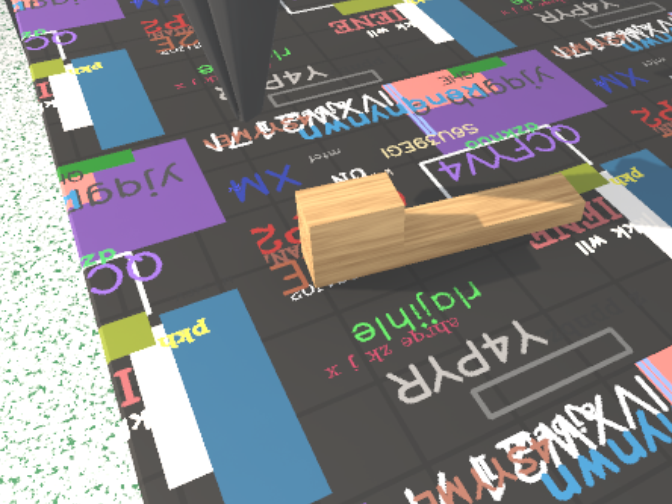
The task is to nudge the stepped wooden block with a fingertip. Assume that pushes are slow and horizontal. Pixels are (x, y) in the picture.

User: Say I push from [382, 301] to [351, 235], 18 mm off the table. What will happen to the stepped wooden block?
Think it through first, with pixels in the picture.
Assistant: In the picture, it goes mostly up.
The center of mass is at [411, 223].
The push's line passes left of the center of mass.
Pushing up, left of the center of mass, turns it clockwise.
Answer: It slides, and turns clockwise by about 15° (seen from above).
